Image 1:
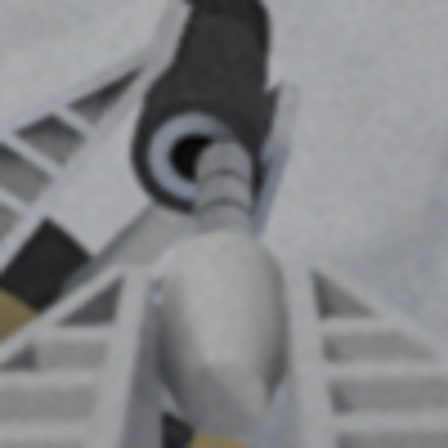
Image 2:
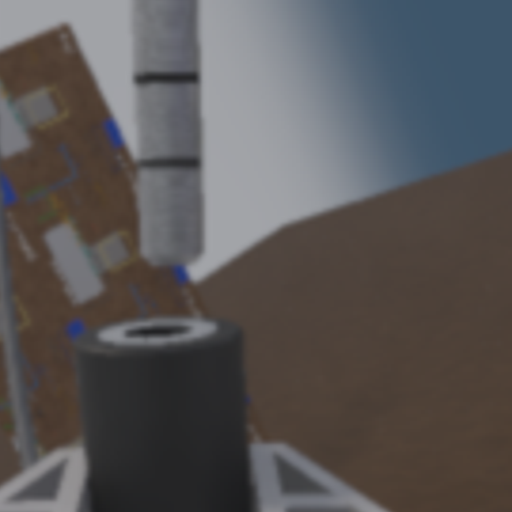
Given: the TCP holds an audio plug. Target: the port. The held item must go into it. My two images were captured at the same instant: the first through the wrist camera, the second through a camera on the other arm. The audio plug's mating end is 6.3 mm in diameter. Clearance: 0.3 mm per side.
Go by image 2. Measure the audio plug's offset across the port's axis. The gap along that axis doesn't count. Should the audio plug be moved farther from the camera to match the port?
No
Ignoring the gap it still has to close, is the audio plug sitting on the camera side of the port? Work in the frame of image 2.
No
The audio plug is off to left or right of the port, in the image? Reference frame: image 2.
Right
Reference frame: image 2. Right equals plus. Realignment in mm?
-2.0 mm
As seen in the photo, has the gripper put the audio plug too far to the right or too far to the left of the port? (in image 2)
It has put it too far to the right.
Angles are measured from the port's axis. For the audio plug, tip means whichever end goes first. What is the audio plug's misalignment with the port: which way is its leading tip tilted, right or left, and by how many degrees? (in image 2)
Left, 2 degrees
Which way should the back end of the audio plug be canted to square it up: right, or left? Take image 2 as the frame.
It should be canted left.
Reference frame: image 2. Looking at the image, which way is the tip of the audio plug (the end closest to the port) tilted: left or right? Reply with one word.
left
